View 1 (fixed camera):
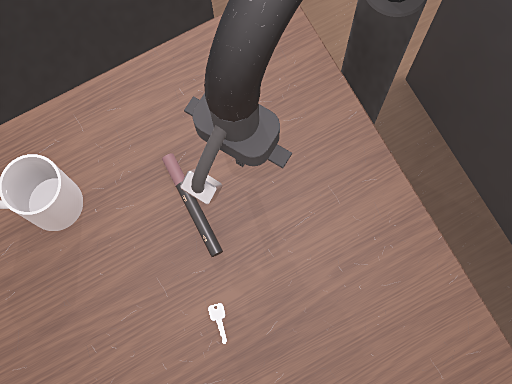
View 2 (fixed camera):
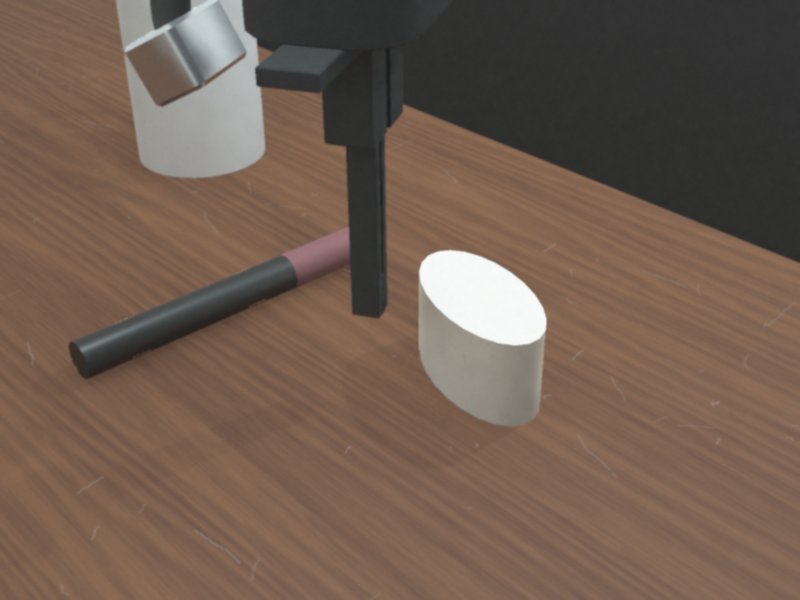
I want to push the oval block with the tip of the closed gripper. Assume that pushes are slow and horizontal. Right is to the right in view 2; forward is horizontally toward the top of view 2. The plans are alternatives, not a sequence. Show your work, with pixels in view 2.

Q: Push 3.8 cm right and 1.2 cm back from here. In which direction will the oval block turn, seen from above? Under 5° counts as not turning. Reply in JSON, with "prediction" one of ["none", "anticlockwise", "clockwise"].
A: Center of mass: (479, 334)
Path: (369, 311) to (472, 327)
Looking along the push, its line passes 1.6 cm right of the center of mass.
Pushing on the right turns it counterclockwise.
Answer: {"prediction": "anticlockwise"}

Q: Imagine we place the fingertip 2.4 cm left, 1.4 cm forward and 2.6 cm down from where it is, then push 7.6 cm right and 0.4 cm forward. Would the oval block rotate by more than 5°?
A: Center of mass: (479, 334)
Path: (312, 346) to (501, 340)
Looking along the push, its line passes 1.4 cm left of the center of mass.
Pushing on the left turns it clockwise.
Answer: Yes.

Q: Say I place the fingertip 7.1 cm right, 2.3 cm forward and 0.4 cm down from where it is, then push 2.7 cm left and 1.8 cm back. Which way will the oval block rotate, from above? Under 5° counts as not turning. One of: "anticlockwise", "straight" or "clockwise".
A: Center of mass: (479, 334)
Path: (550, 287) to (485, 312)
The line of the push goes through the center of mass.
That leaves almost no lever to turn it.
Answer: straight
